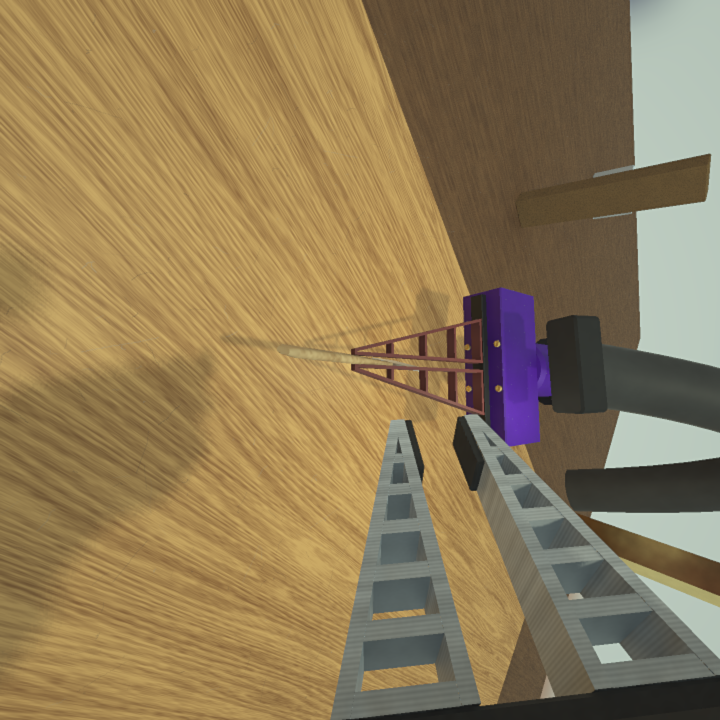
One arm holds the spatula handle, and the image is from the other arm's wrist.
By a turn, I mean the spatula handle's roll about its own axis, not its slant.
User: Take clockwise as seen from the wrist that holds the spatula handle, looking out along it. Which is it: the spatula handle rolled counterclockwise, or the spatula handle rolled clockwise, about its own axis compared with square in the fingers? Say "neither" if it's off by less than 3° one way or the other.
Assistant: Counterclockwise
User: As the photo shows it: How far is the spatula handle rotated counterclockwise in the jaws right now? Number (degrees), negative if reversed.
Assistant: -15
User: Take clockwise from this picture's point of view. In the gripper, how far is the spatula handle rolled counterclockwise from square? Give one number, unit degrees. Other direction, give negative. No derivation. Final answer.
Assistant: -15
